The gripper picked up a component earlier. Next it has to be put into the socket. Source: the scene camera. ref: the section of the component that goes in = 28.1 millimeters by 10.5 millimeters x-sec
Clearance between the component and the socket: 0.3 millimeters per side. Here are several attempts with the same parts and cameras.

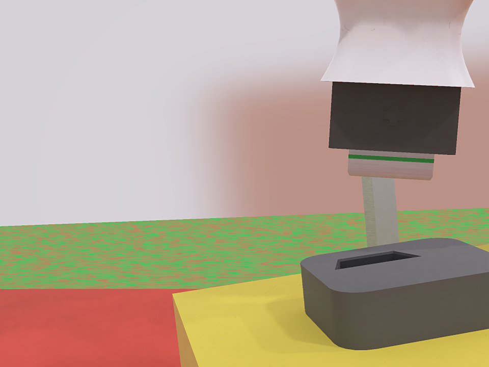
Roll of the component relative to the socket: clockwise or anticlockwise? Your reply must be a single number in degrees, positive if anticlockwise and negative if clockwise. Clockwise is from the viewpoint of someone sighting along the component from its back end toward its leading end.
-20
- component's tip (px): [388, 176]
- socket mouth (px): [372, 258]
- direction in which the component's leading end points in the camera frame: [-0.04, 0.99, 0.14]

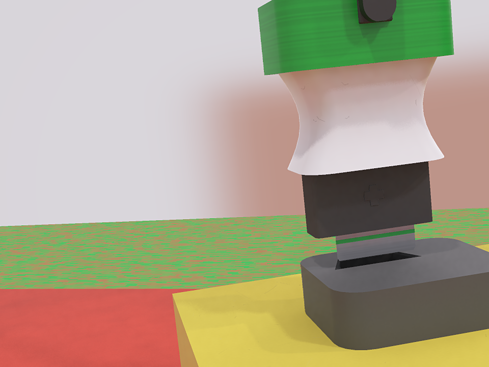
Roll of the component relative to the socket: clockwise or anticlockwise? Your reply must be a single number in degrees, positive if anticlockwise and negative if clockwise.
0
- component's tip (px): [371, 252]
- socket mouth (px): [372, 258]
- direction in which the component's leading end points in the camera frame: [0.10, 0.99, 0.14]

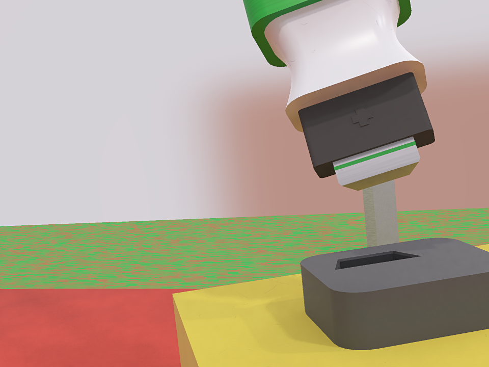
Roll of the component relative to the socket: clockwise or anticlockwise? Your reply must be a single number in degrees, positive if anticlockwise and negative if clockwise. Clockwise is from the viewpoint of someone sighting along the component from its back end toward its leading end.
-24
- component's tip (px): [381, 178]
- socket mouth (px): [372, 258]
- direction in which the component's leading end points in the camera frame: [0.21, 0.90, -0.37]

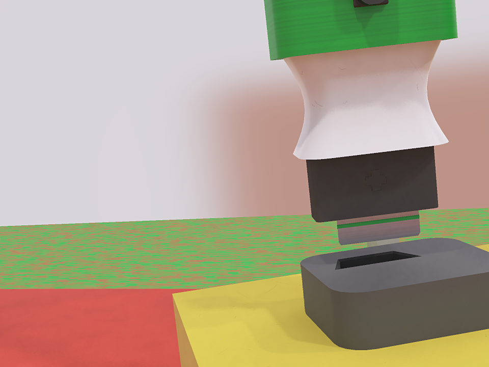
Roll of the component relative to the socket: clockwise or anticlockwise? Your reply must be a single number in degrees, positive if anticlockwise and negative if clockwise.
-8
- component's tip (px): [376, 237]
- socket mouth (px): [372, 258]
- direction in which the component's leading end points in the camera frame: [0.11, 0.98, 0.15]

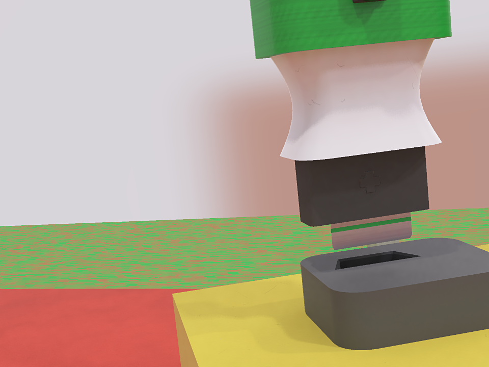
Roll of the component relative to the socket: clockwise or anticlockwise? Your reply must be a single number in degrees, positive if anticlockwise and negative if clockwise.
2
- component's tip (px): [366, 241]
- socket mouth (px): [372, 258]
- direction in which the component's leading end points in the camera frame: [0.10, 0.99, 0.14]

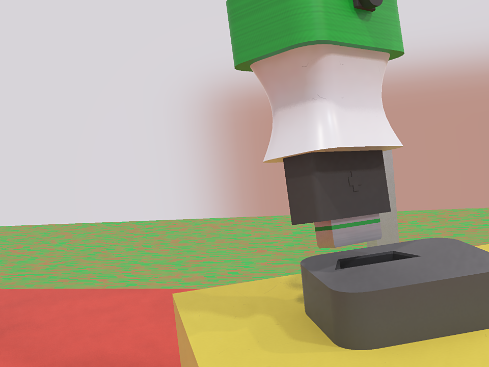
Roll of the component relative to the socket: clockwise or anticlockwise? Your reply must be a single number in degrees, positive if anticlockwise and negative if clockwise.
36
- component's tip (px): [347, 244]
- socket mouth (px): [372, 258]
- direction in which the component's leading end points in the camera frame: [0.13, 0.99, -0.06]
